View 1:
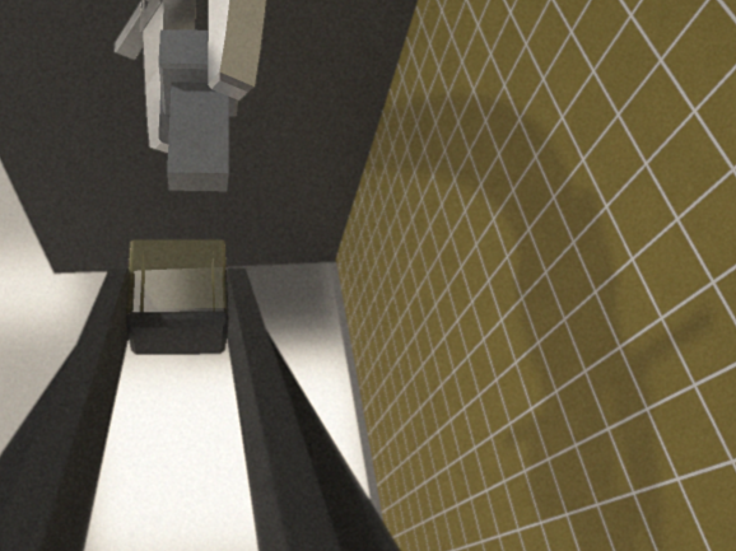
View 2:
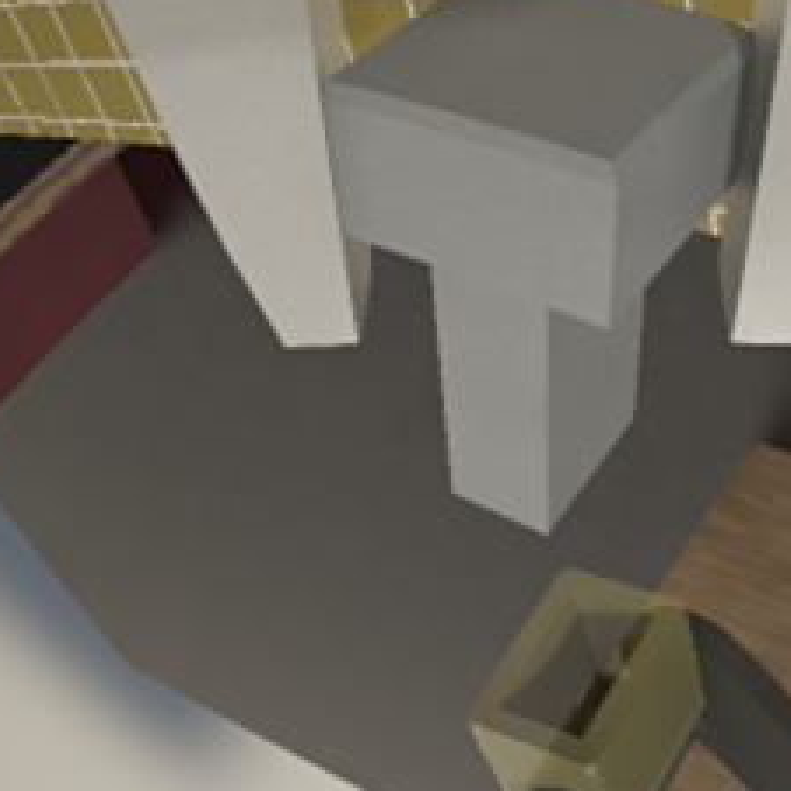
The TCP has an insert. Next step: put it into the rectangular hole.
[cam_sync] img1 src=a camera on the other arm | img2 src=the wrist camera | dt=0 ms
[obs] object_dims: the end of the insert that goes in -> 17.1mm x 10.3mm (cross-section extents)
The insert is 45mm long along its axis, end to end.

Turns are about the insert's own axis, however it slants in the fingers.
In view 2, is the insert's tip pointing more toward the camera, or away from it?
Away
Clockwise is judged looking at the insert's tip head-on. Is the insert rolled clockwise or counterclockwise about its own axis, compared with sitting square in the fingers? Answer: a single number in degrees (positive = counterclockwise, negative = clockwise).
30
